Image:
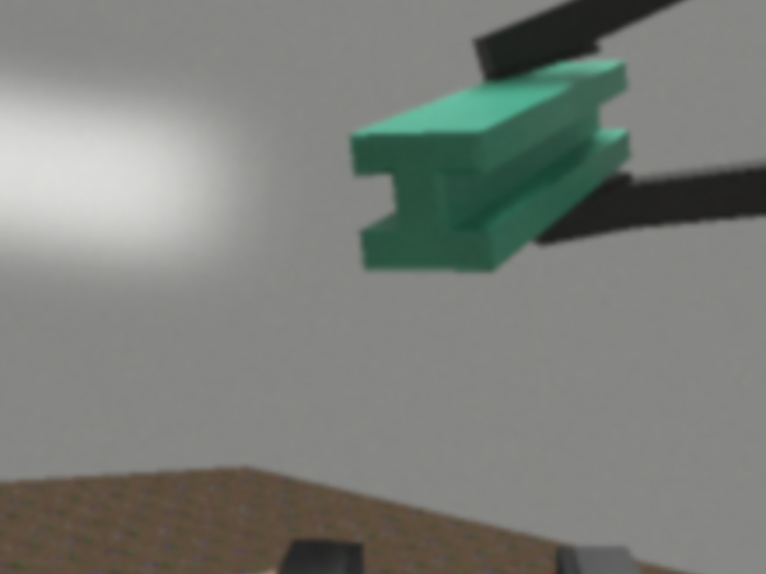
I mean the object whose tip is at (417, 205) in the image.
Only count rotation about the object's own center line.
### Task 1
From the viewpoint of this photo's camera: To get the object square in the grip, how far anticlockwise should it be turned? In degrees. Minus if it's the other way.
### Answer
11
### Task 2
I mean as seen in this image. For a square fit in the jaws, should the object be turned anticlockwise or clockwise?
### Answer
anticlockwise
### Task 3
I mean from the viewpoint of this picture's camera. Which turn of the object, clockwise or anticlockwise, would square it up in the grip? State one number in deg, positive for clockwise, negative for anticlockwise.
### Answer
-11
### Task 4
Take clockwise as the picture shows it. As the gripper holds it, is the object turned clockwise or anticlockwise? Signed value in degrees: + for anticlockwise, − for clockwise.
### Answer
-11
